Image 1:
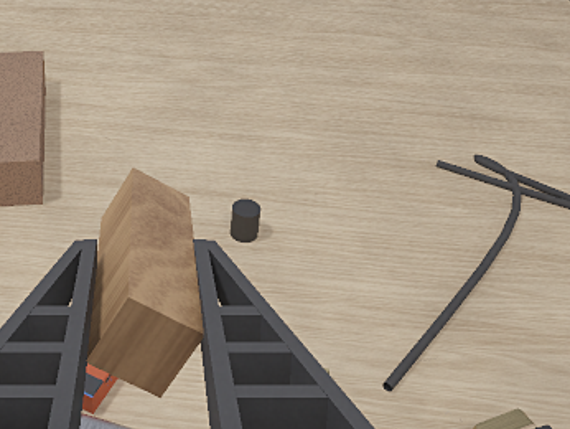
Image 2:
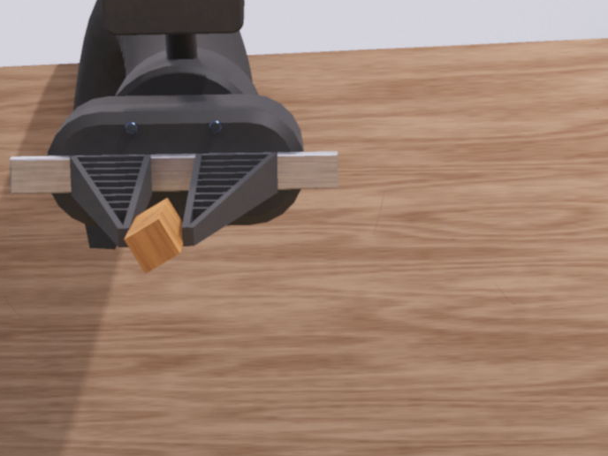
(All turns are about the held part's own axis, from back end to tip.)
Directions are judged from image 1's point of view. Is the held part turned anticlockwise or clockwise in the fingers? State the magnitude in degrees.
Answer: Clockwise, 30°
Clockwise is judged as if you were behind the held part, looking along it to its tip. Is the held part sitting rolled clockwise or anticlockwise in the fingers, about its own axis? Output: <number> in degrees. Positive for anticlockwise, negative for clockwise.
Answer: -30
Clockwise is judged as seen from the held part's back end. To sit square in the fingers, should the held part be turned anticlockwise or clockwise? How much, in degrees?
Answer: Anticlockwise, 30°
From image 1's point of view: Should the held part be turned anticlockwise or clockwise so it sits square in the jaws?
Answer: Anticlockwise
